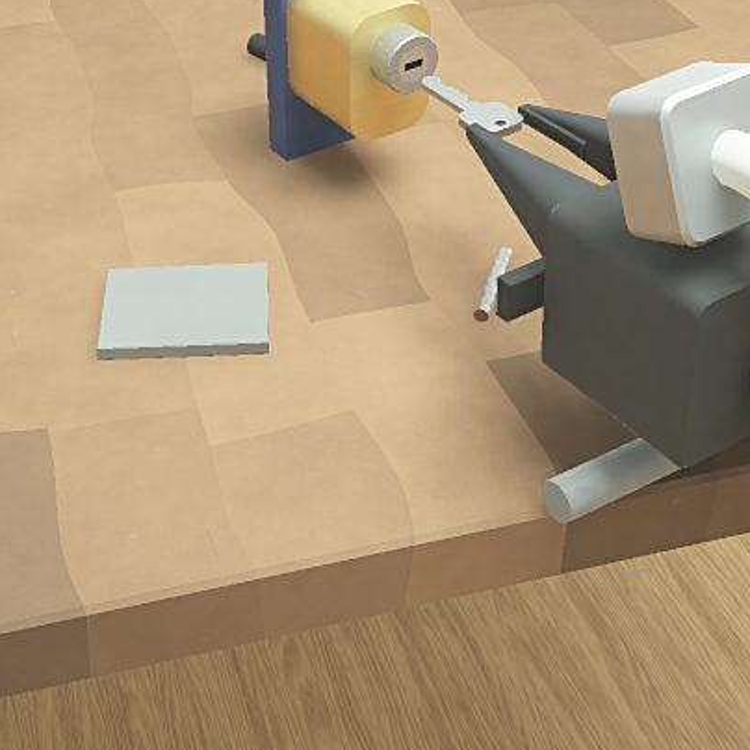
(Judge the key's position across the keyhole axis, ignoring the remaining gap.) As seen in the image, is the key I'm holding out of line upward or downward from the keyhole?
downward
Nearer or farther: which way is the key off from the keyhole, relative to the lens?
Nearer
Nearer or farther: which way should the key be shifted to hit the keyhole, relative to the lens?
Farther
